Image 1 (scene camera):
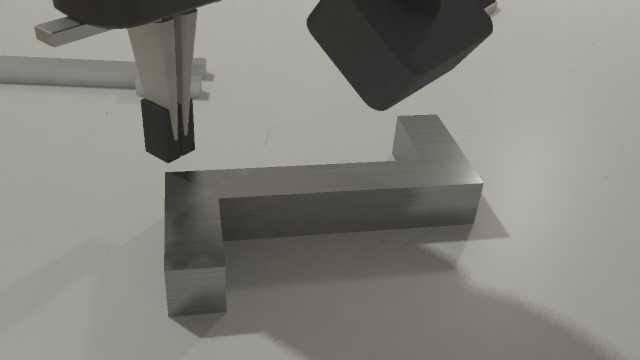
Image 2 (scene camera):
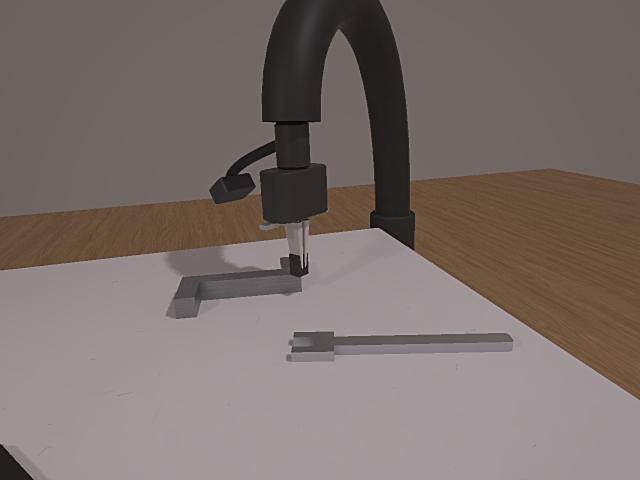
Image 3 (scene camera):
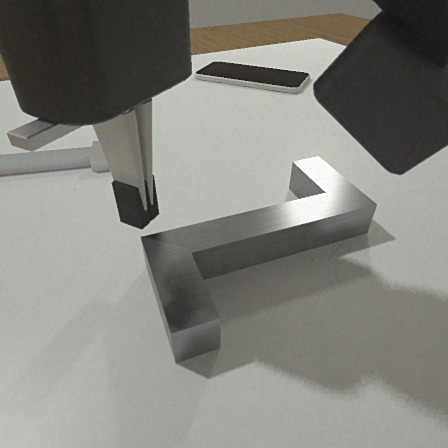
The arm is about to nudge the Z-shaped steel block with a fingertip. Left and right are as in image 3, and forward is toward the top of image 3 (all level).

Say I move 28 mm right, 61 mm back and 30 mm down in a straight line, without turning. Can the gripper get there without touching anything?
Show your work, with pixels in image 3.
Path of the gripper's tip: (140, 217) to (179, 331)
Height above the table: 30 mm to 0 mm
After 12 mm, a finger hits the Z-shaped steel block at (140, 237).
Answer: No.
